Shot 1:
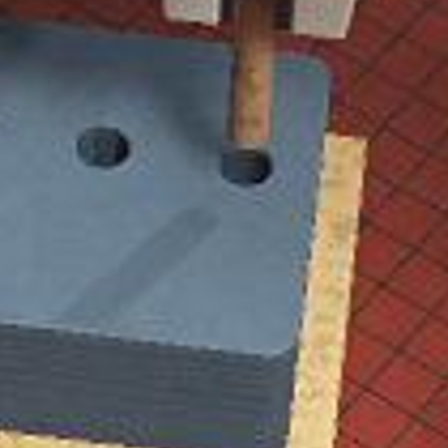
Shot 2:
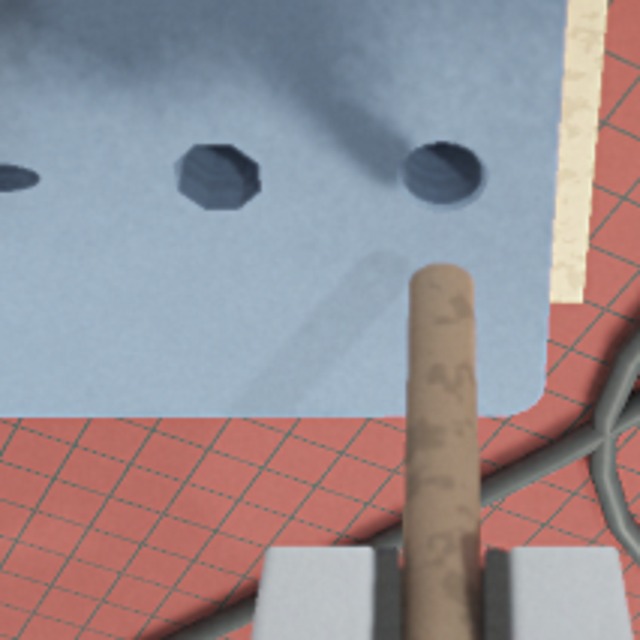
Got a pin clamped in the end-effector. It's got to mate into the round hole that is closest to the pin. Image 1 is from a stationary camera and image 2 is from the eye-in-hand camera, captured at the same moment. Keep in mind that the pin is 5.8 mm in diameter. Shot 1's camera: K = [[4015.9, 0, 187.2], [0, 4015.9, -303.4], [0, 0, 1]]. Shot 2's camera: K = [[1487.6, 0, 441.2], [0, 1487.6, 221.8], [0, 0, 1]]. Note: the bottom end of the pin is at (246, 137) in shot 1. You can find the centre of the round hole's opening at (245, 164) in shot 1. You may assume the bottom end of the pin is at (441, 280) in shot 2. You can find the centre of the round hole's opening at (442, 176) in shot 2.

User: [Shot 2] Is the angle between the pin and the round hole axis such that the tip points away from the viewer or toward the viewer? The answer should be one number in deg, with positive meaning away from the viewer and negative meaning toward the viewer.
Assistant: 0
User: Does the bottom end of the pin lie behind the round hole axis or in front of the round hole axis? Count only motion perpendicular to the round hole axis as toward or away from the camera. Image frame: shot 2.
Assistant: Behind
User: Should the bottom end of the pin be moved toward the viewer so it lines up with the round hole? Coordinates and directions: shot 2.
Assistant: Yes
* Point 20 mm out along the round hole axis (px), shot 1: (253, 69)
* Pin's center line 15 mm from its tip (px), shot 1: (252, 64)
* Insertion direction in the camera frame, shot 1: [-0.05, 0.74, 0.67]
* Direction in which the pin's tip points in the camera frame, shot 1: [-0.05, 0.74, 0.67]
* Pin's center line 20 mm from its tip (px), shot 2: (441, 455)
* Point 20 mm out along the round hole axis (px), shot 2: (442, 332)
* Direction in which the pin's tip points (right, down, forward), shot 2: [0.00, -0.66, 0.75]
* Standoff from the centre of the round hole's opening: 10 mm
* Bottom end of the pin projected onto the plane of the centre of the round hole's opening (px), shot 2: (441, 207)
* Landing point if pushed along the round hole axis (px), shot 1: (242, 183)
